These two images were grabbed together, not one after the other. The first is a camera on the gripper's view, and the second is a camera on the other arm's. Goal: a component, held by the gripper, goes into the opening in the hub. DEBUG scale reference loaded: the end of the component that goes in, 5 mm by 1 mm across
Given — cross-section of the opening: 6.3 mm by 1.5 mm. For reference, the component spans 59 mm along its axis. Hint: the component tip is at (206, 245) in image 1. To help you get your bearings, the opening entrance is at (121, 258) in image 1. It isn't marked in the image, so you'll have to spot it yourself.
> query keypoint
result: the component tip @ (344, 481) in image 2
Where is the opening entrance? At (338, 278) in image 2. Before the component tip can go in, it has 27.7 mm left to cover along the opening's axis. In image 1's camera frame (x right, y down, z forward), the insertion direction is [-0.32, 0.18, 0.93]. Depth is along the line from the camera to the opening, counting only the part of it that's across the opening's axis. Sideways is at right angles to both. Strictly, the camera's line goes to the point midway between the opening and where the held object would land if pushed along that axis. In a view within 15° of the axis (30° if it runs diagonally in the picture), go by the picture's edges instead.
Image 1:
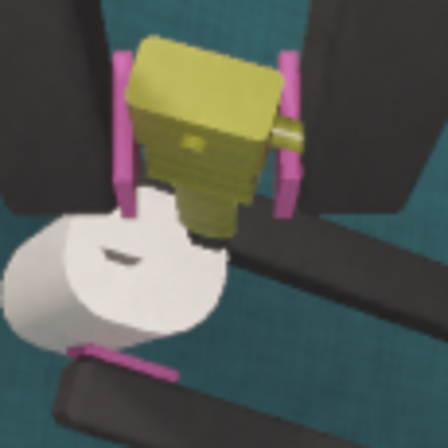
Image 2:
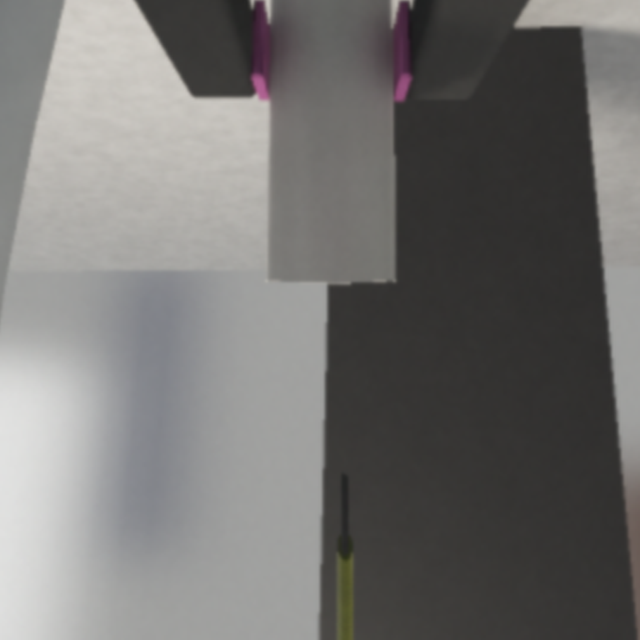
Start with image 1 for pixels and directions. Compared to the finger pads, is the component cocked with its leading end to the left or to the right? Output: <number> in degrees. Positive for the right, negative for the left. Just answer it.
0
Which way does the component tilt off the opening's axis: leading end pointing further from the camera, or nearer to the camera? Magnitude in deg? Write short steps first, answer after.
Leading end at (206, 245)
50 mm back along its center line: (205, 119)
If it were straight, that would be at (376, 168)
The difference has a component of 123.1 px nearer to the camera
At about 10.83 px/mm, that's 123.1 / 10.83 = 11.4 mm
Its back end leans asin(11.4 / 50) = 13° that way, so its leading end points further from the camera
Answer: further, 13°
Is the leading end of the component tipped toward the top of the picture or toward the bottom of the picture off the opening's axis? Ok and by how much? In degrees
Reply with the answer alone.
down, 12°
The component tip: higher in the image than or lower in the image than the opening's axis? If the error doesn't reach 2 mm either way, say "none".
lower
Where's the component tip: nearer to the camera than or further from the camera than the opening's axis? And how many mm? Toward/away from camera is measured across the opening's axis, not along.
further, 2.0 mm
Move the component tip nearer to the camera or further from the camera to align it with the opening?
nearer
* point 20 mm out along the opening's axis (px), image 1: (162, 237)
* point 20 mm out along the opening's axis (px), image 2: (338, 419)
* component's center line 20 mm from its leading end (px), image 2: (345, 611)
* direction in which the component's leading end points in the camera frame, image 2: [0.00, -0.99, -0.13]
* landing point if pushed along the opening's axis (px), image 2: (344, 279)
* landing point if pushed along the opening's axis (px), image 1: (144, 272)
